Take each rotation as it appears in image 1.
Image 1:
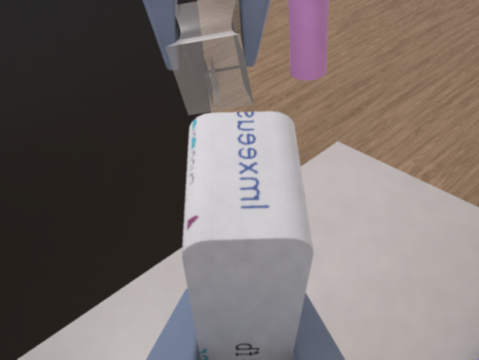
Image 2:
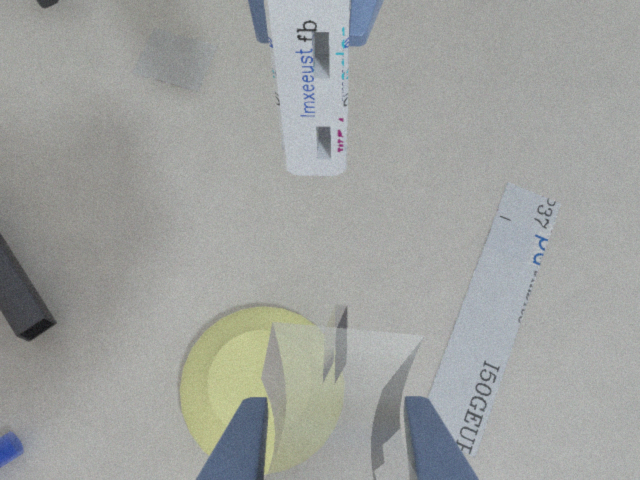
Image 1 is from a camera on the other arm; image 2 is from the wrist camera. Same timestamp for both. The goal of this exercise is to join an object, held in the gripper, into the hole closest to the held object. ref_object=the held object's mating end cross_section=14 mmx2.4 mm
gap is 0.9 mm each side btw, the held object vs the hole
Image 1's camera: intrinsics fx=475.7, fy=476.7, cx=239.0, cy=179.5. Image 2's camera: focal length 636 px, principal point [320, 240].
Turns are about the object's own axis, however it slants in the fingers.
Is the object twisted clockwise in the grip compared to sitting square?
No
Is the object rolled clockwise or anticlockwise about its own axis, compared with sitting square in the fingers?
Anticlockwise
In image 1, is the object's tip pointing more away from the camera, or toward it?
Toward
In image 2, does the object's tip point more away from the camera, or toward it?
Away
